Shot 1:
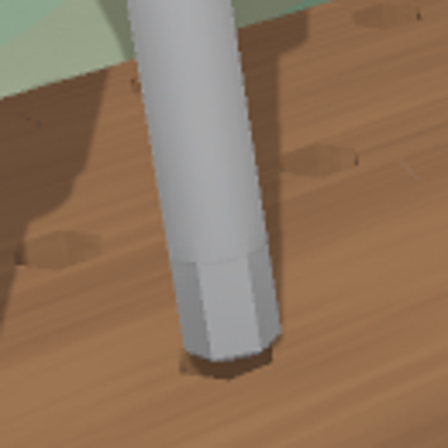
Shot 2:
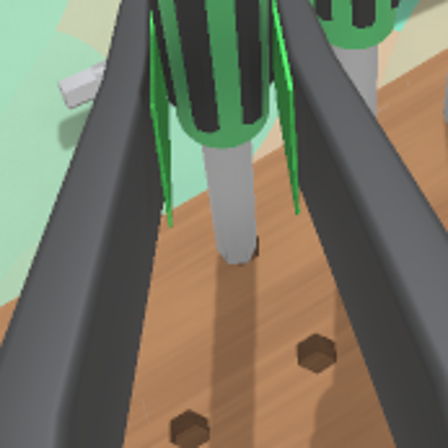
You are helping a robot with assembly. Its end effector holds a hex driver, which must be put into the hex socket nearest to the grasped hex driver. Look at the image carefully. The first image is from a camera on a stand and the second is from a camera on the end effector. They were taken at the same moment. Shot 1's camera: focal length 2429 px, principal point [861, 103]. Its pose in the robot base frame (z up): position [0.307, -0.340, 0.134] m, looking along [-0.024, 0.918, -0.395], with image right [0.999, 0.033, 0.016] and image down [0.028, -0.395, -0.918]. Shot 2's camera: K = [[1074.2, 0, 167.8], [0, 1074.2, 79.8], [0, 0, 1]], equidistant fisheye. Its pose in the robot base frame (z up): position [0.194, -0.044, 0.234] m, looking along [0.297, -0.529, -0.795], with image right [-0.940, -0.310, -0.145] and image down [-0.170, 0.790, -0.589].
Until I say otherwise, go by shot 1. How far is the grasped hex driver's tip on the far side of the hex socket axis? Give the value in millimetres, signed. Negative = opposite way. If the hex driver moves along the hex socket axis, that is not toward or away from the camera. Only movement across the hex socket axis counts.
0.4
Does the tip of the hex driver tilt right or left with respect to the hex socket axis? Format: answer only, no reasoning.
Right
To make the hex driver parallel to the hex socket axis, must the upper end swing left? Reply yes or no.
No
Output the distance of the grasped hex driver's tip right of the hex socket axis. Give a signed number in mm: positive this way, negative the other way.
0.7
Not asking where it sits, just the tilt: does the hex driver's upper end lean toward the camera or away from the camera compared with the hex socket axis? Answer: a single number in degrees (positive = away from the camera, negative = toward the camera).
8
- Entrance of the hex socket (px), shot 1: [226, 355]
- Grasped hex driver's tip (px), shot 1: [233, 346]
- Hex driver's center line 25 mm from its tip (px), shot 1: [193, 88]
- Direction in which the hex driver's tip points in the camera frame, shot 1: [0.07, 0.95, 0.29]
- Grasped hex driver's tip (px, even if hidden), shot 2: [237, 248]
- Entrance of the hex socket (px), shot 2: [240, 247]
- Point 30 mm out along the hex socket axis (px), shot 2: [227, 178]
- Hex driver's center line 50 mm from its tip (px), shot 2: [227, 153]
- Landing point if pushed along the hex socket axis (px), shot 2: [237, 249]
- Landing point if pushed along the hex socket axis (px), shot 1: [234, 352]
